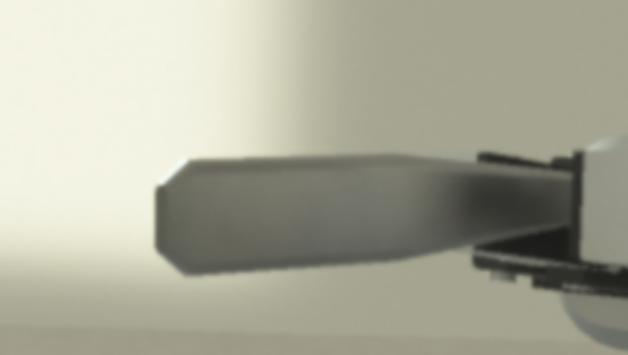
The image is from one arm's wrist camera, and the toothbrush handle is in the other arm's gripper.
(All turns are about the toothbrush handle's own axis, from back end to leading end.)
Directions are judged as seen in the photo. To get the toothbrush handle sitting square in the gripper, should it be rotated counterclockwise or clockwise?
Counterclockwise
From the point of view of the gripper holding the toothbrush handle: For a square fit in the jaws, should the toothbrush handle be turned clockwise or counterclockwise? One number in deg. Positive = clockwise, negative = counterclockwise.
5
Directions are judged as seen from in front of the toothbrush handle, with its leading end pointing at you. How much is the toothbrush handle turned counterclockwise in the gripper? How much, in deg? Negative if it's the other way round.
-5
